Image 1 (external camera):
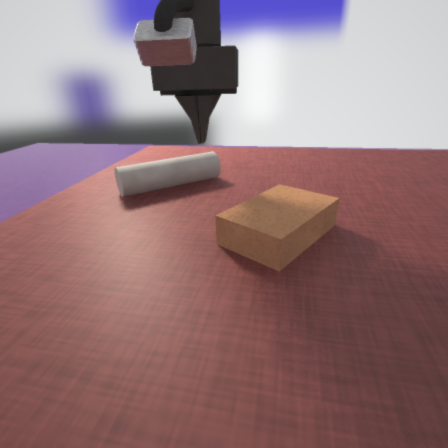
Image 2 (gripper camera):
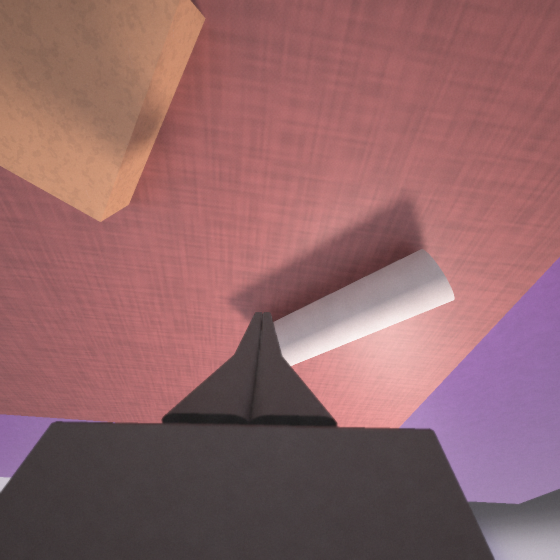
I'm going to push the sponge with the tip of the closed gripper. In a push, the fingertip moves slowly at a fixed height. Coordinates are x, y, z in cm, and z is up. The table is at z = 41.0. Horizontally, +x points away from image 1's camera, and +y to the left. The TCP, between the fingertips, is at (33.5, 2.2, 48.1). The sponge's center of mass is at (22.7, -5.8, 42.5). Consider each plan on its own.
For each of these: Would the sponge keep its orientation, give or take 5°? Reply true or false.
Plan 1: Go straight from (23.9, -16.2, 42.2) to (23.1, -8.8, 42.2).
false
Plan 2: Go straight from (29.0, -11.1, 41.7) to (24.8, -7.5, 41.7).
true
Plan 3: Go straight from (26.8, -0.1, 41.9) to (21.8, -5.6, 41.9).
false
